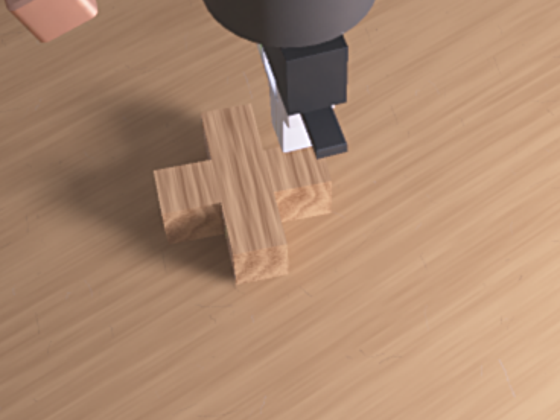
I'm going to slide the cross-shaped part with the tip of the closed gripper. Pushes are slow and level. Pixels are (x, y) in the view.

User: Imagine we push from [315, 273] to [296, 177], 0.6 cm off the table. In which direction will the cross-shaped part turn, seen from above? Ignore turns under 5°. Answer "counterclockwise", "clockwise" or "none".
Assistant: counterclockwise
